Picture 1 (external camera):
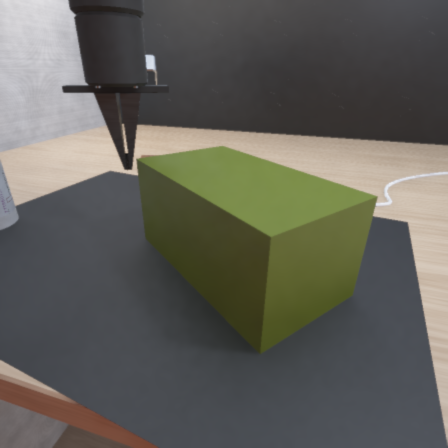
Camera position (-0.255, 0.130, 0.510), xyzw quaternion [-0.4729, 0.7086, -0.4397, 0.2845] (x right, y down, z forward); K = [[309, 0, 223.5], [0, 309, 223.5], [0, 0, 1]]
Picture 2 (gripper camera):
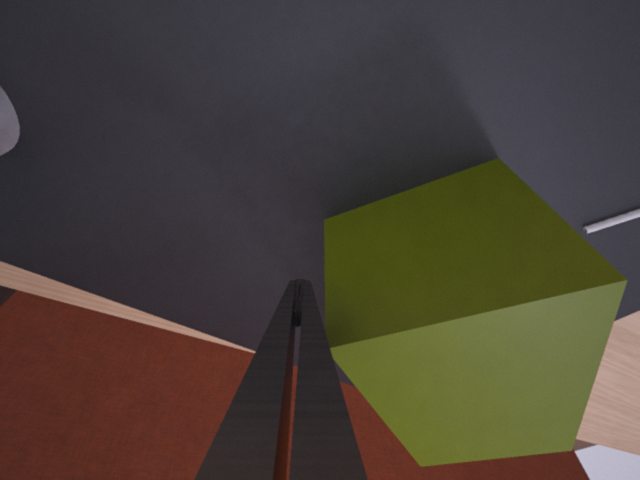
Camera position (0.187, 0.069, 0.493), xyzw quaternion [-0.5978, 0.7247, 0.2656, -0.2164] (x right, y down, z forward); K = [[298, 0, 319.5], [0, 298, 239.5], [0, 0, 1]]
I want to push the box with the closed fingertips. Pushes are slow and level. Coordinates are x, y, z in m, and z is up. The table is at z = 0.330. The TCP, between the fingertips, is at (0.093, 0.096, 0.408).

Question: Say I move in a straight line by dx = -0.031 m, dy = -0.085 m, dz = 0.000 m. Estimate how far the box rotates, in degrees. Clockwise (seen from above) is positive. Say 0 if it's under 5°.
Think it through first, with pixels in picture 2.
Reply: The push goes from (300, 286) to (496, 307).
In picture 2, it goes mostly right.
The center of mass is at (452, 339). Projected to the push's height, it's at (469, 383).
The push's line passes above the center of mass.
Pushing right, above the center of mass, turns it clockwise.
Answer: 16

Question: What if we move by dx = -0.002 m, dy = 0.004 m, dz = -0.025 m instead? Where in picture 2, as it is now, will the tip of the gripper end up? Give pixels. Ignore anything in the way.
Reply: (297, 252)

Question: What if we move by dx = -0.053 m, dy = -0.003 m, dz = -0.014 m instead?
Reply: (328, 328)

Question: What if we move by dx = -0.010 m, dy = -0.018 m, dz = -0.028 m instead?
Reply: (341, 254)

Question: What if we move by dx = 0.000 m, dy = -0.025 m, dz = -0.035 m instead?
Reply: (352, 227)

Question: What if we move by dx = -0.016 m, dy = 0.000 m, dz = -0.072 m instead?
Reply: (312, 217)

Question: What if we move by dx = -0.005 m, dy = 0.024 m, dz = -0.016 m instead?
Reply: (256, 274)

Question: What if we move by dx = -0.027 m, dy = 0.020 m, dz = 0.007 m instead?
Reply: (271, 339)

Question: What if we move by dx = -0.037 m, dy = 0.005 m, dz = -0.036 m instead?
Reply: (309, 282)
